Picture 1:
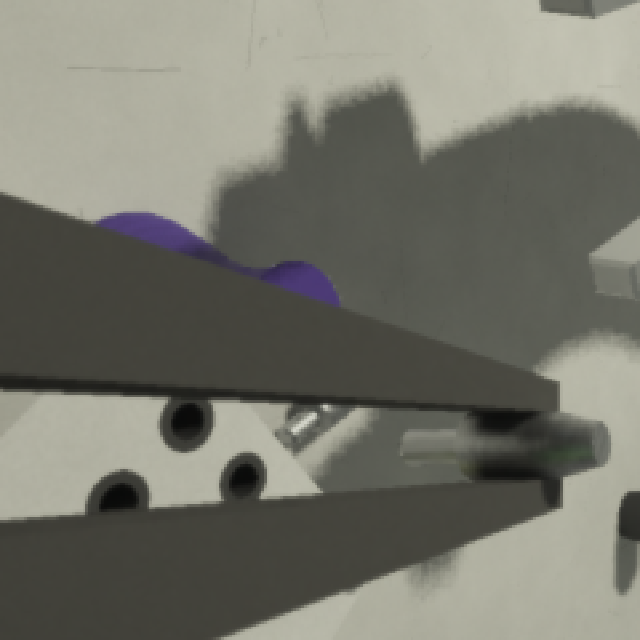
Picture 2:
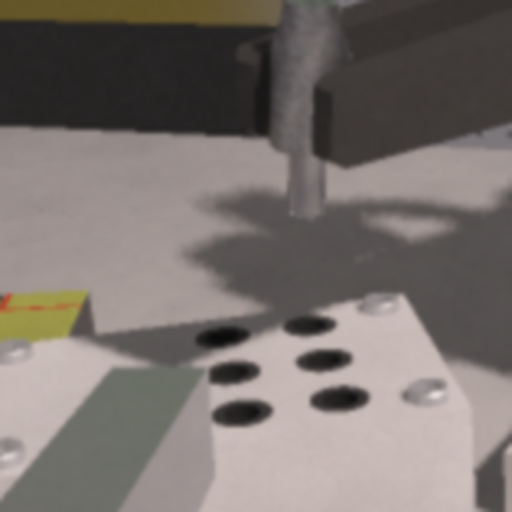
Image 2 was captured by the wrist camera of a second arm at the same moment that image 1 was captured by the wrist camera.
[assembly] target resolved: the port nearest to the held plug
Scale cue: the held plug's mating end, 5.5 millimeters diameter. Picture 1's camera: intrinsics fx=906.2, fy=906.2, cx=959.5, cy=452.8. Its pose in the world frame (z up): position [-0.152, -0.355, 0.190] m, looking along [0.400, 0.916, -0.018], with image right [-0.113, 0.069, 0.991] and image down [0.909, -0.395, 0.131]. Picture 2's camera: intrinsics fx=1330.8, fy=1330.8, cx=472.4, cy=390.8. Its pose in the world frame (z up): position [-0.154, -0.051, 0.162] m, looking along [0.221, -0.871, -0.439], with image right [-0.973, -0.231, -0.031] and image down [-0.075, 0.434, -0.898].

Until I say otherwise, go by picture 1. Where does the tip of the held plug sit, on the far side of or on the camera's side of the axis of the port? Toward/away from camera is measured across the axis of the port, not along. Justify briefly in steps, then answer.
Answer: Picture 1: tip at (406, 447), port at (187, 421)
Picture 2: tip at (305, 214), port at (340, 399)
Let g be the gap along the axis, d the offset away from picture 1's camera, and s the offset downward in picture 1
s ≈ -0.5 mm
In picture 1 it looks 26.8 mm out along the axis: 0.75 g + 0.66 d = 26.8
In picture 2 it looks 27.5 mm out along the axis: 0.9 g - 0.29 d + 0.33 s = 27.5
Solving: g = 32.1 mm, d = 4.2 mm
=> far side

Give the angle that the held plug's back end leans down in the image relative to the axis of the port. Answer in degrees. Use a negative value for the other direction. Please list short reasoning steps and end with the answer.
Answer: Tip at (406, 447)
30 mm back along its center line: (592, 444)
If it were straight, that would be at (590, 472)
The difference has a component of 28.1 px up in the image
At about 6.29 px/mm, that's 28.1 / 6.29 = 4.5 mm
Its back end leans asin(4.5 / 30) = 9° that way, so its tip points down in the image
=> -9
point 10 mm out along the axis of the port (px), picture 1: (250, 429)
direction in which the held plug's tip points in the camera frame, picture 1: [-1.00, 0.02, 0.02]
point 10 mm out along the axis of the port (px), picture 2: (335, 342)
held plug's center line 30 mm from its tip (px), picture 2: (311, 11)
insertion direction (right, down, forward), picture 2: [0.03, 0.90, 0.44]
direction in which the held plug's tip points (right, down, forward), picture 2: [-0.09, 0.85, 0.52]
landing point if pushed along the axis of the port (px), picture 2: (323, 409)
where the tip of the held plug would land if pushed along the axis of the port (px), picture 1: (210, 421)
